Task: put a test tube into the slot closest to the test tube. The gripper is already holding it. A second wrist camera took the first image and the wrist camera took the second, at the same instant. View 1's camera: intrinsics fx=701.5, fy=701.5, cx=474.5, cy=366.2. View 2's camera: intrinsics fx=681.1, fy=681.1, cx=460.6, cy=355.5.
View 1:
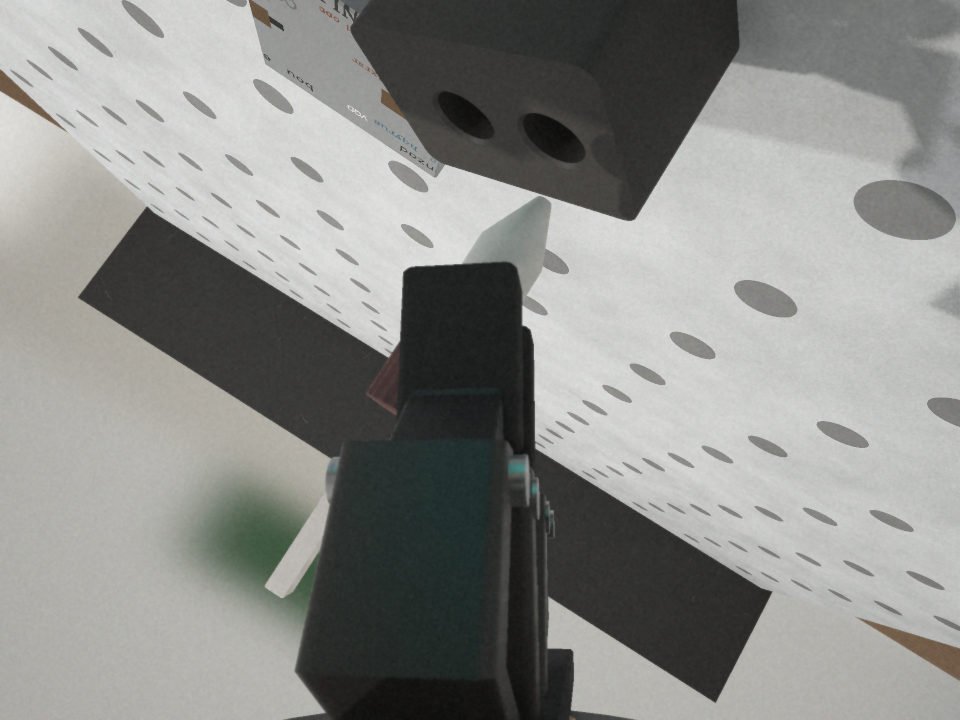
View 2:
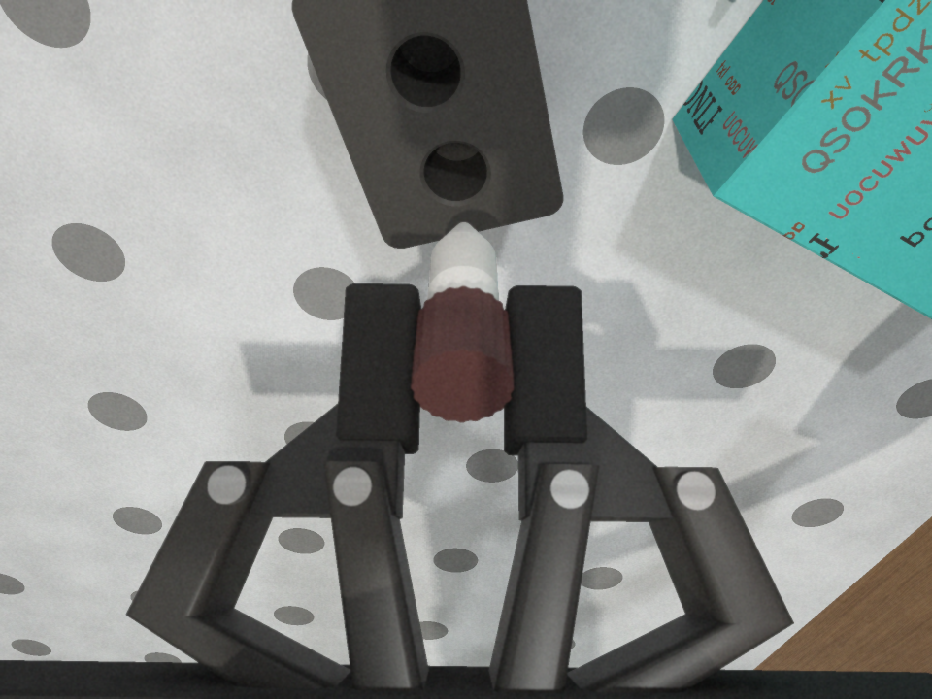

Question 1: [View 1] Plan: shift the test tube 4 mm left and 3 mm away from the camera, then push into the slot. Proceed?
Yes. It's already straight, so go ahead.
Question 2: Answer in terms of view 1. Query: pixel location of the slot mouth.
[551, 142]
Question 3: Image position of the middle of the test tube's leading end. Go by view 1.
[544, 201]
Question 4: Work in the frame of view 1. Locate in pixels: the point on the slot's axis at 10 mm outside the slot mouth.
[517, 195]
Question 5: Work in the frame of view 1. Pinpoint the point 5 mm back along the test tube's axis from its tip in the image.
[526, 229]
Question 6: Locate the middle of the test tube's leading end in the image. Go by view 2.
[463, 228]
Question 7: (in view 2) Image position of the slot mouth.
[455, 174]
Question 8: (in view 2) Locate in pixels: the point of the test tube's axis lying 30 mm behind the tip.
[462, 351]
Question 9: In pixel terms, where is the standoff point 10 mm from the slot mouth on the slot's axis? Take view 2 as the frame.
[454, 204]
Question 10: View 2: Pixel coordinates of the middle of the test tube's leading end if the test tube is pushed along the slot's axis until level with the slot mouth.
[464, 198]
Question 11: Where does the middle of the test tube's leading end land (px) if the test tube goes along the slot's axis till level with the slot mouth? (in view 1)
[578, 148]
